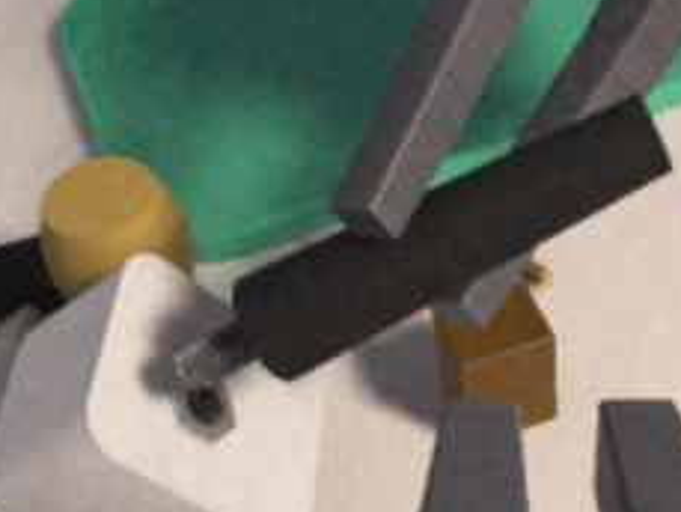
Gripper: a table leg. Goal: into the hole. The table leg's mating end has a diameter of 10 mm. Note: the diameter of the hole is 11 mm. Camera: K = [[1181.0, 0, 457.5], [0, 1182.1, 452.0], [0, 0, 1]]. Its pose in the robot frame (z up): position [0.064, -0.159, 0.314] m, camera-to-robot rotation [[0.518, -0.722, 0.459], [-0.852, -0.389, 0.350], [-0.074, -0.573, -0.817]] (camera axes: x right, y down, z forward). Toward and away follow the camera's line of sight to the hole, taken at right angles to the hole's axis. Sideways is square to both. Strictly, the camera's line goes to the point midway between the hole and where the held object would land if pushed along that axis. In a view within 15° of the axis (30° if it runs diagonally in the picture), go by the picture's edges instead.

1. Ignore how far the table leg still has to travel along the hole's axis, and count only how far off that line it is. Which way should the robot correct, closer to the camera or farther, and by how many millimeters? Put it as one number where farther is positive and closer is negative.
+15.2 mm
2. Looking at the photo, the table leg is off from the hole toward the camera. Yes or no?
Yes
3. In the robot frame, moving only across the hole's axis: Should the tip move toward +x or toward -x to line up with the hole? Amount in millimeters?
+x, 11.0 mm
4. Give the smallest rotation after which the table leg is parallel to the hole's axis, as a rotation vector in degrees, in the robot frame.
[-7, -10, -7]
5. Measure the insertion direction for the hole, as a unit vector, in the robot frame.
[-0.39, 0.70, -0.59]
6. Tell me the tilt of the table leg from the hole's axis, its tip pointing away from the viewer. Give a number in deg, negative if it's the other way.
-14.0
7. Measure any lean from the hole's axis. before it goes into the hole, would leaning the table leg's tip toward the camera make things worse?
yes
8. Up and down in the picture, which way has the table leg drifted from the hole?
Up
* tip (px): (188, 369)
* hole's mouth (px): (204, 404)
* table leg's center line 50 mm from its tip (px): (389, 267)
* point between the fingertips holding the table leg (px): (408, 270)
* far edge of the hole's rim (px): (218, 395)
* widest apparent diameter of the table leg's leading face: 46 px
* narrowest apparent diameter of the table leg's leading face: 22 px
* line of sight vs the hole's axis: 47.0 degrees
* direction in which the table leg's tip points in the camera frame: [-0.87, 0.38, 0.32]
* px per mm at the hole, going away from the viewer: 3.0
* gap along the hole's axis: 15.6 mm
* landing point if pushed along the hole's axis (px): (143, 397)
